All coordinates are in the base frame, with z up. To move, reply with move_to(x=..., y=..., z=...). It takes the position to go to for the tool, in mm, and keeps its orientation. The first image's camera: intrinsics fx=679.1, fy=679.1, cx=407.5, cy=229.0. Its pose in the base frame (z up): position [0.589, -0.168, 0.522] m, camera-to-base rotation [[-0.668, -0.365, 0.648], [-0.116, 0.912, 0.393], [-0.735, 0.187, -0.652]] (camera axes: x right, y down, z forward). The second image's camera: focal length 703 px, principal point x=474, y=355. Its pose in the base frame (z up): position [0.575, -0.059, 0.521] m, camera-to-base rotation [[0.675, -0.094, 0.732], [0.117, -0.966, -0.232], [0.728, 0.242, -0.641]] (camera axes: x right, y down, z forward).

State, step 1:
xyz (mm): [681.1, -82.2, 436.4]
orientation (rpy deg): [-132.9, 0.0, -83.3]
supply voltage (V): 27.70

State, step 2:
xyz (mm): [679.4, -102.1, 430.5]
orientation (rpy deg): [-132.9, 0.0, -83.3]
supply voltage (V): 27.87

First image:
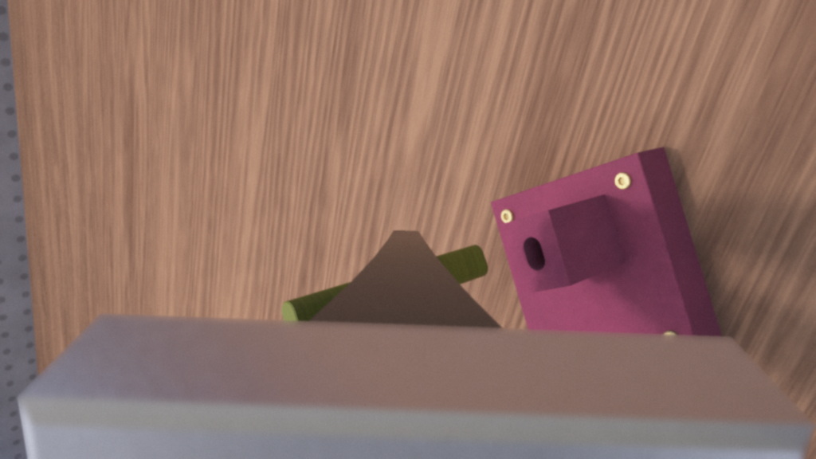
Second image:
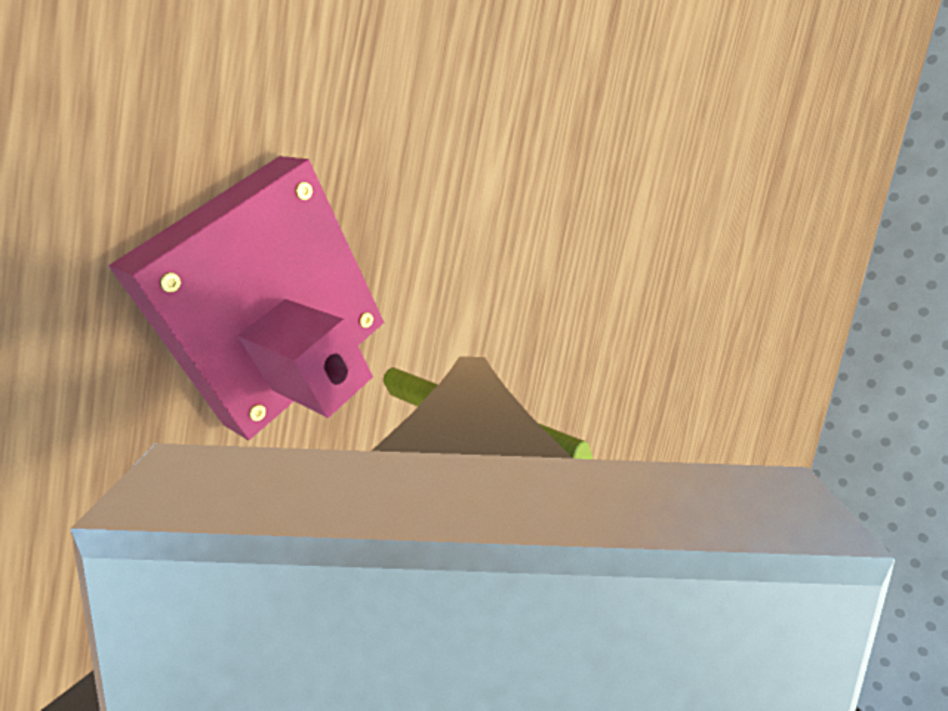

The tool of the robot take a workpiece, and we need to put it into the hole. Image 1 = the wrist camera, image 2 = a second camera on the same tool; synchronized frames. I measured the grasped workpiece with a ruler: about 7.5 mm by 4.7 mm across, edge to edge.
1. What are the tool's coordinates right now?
[679.4, -102.1, 430.5]
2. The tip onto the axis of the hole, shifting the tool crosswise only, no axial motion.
move_to(x=674.6, y=-102.5, z=430.5)
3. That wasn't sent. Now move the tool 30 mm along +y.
move_to(x=679.4, y=-72.1, z=430.5)
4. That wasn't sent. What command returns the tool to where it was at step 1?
move_to(x=681.1, y=-82.2, z=436.4)
